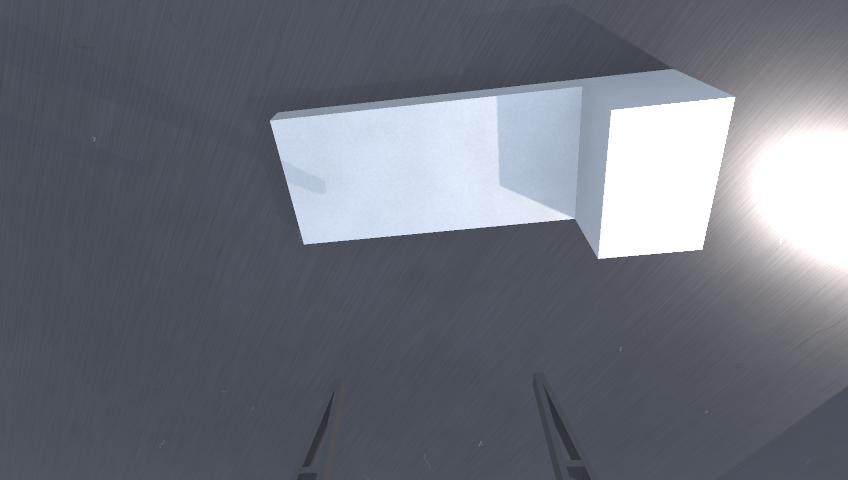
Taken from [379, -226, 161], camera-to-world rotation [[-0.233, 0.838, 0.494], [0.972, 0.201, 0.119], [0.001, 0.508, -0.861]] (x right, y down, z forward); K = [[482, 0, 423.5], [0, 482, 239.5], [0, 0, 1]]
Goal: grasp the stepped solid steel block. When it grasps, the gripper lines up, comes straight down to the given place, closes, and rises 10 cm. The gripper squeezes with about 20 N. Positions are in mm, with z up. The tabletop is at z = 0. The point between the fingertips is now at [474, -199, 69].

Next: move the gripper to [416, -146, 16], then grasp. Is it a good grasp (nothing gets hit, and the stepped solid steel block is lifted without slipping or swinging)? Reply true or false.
true
